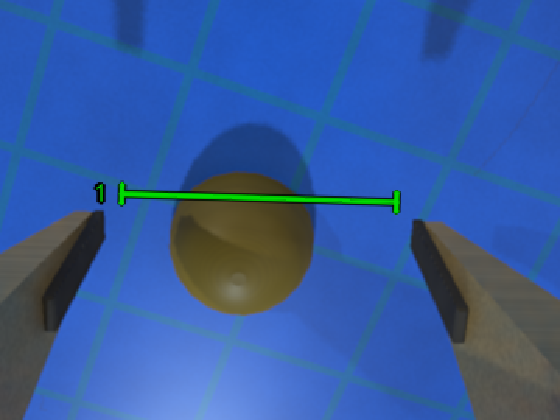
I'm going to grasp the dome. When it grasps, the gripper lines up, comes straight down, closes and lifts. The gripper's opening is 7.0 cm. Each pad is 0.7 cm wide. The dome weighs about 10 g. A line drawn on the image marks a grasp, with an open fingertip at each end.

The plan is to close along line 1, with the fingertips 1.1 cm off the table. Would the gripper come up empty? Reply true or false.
true
